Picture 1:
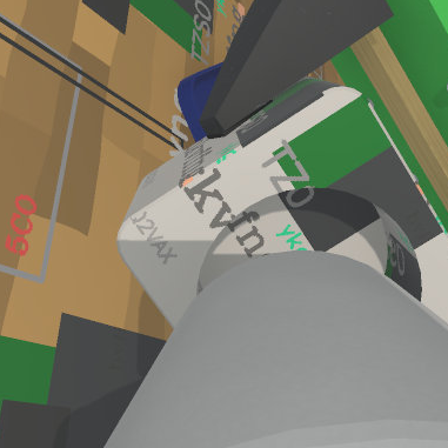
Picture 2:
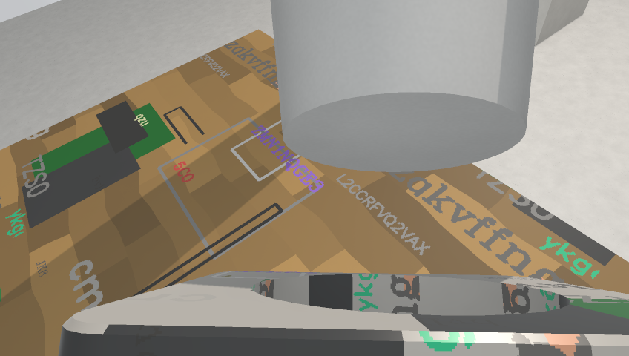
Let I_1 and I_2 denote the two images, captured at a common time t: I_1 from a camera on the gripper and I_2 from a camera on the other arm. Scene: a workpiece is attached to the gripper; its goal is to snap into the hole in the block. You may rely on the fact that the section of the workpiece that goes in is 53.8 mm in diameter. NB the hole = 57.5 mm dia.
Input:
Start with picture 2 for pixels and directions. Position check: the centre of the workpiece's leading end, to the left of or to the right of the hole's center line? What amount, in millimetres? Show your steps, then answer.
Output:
Leading end at [395, 144], hole at [396, 286]
Gap along the axis ≈ 31.9 mm
Pushed straight in, it lands at [399, 282]
Its miss has a component of 3.3 px to the right
Scale that way ≈ 4.85 px/mm
Offset = 3.3 / 4.85 = 0.7 mm
Answer: 0.7 mm right

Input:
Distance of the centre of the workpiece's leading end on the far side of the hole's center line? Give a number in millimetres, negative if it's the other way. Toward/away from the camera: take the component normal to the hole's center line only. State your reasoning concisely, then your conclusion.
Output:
Picture 2: leading end at [395, 144], hole at [396, 286]
Picture 1: leading end at [300, 378], hole at [309, 297]
Let g be the gap along the axis, d the offset away from picture 2's camera, and s the offset to the right in picture 2
s ≈ 0.7 mm
In picture 2 it looks 32.6 mm out along the axis: 0.99 g + 0.11 d = 32.6
In picture 1 it looks -8.0 mm across the axis (right is positive): -1.0 d + 0.02 s = -8.0
Solving: g = 32.0 mm, d = 8.0 mm
Answer: 8.0

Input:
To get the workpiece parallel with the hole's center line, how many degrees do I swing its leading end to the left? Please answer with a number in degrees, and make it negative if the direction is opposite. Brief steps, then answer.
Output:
Leading end at [395, 144]
30 mm back along its center line: [395, 33]
If it were straight, that would be at [392, 29]
The difference has a component of 2.9 px to the right
At about 4.04 px/mm, that's 2.9 / 4.04 = 0.7 mm
Its rear end leans asin(0.7 / 30) = 1° that way, so its leading end points to the left
Answer: -1

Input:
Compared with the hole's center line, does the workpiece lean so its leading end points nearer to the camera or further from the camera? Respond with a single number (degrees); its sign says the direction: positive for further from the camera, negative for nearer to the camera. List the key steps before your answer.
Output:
Leading end at [395, 144]
30 mm back along its center line: [395, 33]
If it were straight, that would be at [392, 29]
The difference has a component of 3.7 px further from the camera
At about 2.23 px/mm, that's 3.7 / 2.23 = 1.7 mm
Its rear end leans asin(1.7 / 30) = 3° that way, so its leading end points nearer to the camera
Answer: -3

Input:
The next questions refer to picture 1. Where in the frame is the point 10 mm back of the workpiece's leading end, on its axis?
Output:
[306, 409]

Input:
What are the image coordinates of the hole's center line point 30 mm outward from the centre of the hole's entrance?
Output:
[337, 361]

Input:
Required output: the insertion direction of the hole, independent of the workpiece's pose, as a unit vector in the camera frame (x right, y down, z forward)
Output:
[-0.03, -0.21, 0.98]

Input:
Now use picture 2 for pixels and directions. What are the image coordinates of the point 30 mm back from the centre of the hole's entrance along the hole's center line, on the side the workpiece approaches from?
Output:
[392, 142]

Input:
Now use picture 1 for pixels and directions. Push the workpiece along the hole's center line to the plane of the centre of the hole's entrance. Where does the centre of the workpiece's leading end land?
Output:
[279, 306]

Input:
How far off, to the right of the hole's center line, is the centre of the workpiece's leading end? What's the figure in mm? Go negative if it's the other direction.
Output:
-8.0

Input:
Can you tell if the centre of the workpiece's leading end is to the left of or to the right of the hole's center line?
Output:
Left
